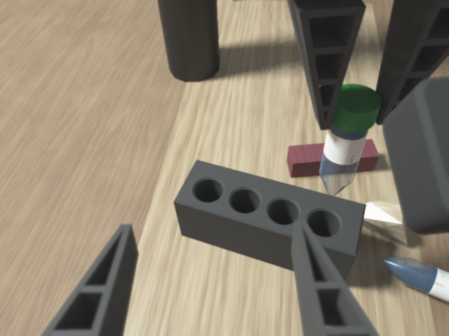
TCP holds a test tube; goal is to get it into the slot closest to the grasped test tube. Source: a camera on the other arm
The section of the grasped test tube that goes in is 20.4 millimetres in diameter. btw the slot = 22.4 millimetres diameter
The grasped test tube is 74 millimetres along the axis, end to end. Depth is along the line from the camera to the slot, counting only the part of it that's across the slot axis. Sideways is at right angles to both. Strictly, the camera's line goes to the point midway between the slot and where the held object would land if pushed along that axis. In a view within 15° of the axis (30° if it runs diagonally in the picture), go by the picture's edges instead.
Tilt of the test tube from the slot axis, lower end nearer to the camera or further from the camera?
nearer
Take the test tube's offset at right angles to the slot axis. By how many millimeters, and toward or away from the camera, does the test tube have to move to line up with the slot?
6 mm away from the camera.
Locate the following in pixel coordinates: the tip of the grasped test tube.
(331, 193)
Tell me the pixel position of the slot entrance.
(324, 222)
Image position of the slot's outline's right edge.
(339, 227)
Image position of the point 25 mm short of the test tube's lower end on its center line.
(338, 166)
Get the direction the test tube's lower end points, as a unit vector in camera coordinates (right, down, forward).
[0.03, 0.69, 0.72]
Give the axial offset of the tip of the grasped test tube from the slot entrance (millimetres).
44
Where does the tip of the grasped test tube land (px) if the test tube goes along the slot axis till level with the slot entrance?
(321, 228)
